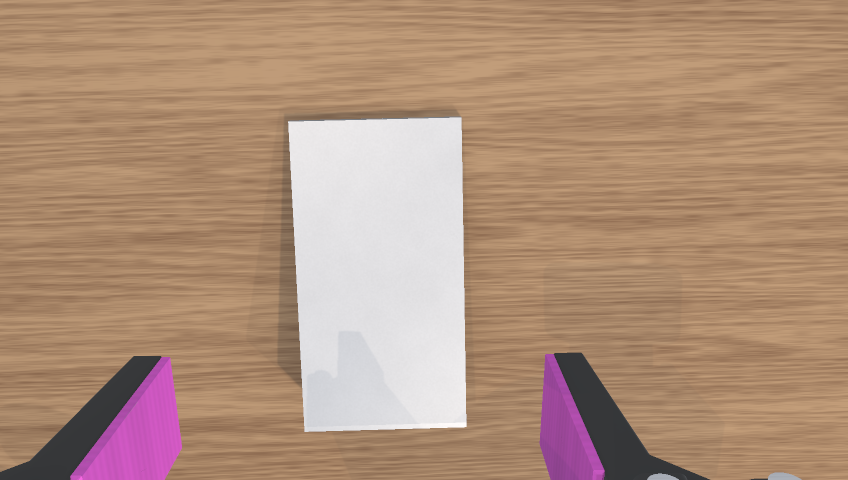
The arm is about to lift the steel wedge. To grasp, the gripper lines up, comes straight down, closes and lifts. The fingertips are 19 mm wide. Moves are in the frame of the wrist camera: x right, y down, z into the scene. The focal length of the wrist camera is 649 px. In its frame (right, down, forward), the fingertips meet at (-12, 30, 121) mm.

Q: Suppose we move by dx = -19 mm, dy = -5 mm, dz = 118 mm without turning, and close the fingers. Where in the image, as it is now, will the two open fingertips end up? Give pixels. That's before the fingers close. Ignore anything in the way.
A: (246, 308) and (431, 307)

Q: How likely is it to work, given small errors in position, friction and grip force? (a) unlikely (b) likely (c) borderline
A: a
